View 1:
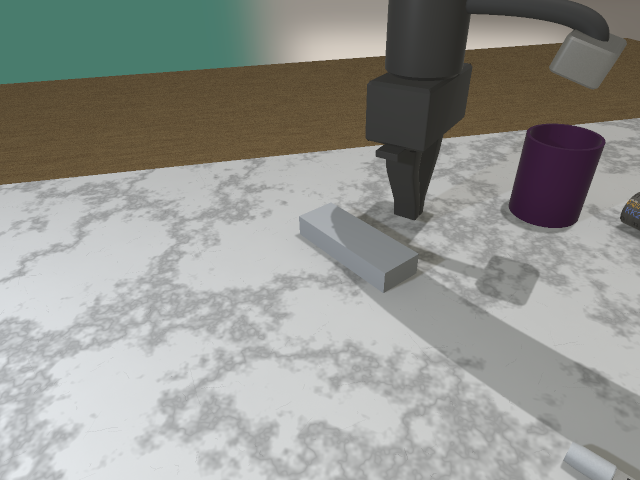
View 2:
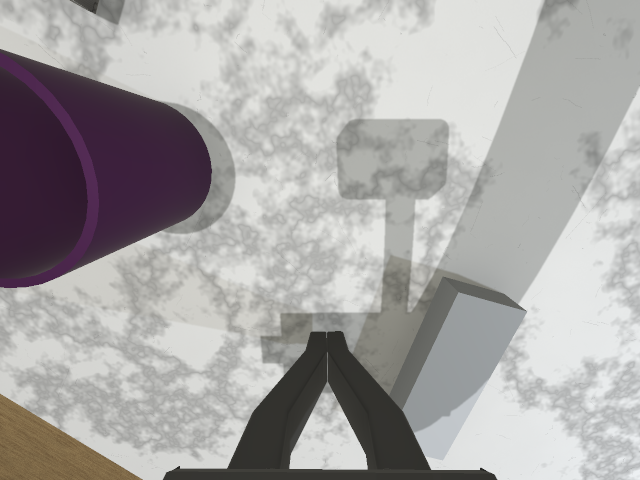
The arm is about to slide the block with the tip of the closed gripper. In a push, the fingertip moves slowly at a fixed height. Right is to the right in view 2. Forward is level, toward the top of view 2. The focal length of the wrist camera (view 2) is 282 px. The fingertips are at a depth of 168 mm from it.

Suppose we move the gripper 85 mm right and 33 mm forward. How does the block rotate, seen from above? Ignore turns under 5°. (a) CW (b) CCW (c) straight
a

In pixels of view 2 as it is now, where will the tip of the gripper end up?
[480, 299]

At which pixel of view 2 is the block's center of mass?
[442, 372]

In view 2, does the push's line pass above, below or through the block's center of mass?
Above it

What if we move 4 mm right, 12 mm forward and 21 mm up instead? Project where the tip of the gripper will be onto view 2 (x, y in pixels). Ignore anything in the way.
[336, 355]

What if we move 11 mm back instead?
[326, 363]

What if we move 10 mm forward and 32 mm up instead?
[327, 373]
